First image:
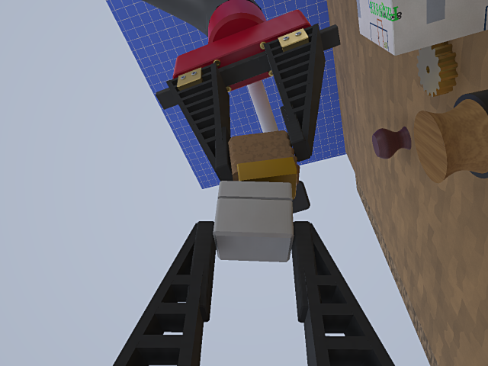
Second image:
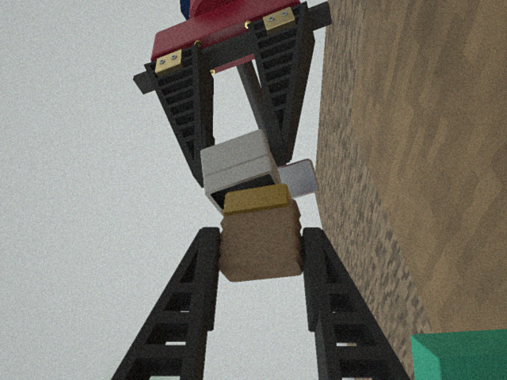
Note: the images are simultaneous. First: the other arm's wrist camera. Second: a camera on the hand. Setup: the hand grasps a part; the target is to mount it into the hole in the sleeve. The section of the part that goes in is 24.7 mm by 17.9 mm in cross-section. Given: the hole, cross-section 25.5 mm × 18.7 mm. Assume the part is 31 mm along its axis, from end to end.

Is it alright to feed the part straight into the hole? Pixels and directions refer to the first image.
No. Swing the part's rear end 10 degrees right and 4 degrees towards the camera, pivoting on its leading end. Shift the part 5.7 mm left and 0.7 mm towards the camera. Then push it straight in.
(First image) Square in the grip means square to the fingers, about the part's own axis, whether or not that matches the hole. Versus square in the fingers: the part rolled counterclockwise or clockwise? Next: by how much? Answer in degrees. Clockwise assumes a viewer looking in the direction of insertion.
Counterclockwise, 16 degrees
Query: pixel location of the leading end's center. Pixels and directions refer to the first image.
(268, 190)
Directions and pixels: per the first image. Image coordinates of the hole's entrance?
(255, 197)
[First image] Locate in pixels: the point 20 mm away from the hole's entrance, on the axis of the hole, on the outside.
(256, 162)
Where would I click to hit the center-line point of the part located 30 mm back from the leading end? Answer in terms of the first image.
(258, 144)
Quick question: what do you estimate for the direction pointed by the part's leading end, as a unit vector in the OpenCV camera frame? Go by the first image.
[0.12, 0.74, -0.67]
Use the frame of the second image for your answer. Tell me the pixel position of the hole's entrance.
(246, 195)
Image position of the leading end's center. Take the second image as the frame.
(261, 200)
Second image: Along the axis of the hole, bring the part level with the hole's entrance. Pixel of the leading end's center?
(259, 190)
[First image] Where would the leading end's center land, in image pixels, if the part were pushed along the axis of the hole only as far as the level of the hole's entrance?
(268, 199)
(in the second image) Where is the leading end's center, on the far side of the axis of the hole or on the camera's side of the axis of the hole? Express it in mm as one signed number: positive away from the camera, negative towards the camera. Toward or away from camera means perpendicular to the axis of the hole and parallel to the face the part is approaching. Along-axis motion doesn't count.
-1.9
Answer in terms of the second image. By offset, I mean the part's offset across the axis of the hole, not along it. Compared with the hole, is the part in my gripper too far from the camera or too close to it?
It's too close to the camera.
